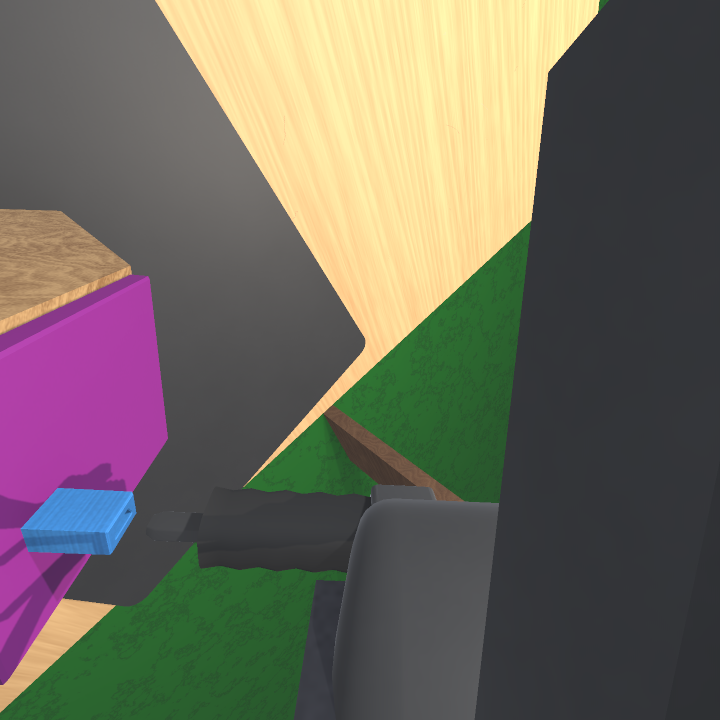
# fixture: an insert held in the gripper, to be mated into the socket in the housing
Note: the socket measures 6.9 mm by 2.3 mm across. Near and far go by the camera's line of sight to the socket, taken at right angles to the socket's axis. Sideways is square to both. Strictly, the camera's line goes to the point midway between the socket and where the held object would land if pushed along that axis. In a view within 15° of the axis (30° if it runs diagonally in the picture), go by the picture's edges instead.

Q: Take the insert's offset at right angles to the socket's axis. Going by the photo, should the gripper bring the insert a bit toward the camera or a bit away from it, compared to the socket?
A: A bit away from the camera, 5 mm.
